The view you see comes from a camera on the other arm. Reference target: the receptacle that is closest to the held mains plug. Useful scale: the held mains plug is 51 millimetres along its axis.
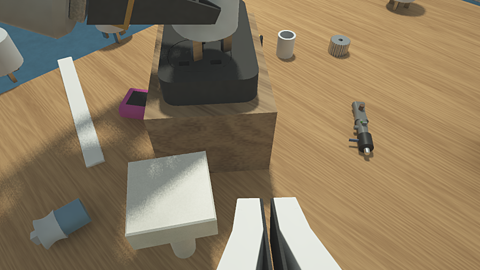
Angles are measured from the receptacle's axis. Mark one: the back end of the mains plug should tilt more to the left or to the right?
left
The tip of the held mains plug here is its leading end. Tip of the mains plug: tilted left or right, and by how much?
Left by 3°
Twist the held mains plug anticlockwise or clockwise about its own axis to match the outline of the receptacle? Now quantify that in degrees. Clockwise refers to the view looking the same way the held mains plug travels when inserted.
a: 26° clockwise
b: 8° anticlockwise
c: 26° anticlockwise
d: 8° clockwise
a
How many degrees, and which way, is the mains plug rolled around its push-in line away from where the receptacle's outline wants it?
26° counterclockwise.
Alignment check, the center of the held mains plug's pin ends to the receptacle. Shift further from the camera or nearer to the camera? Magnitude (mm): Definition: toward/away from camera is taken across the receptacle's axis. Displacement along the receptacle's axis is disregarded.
further, 3.3 mm
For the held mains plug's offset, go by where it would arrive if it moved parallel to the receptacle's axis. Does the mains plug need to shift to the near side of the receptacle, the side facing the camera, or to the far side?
far
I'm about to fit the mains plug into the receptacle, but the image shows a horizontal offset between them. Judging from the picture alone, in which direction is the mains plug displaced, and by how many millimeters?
Right, 4.3 mm.
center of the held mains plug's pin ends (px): x=205, y=47
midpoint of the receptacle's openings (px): x=199, y=54
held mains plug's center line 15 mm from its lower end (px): x=204, y=27
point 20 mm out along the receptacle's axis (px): x=197, y=28
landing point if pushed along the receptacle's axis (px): x=206, y=56
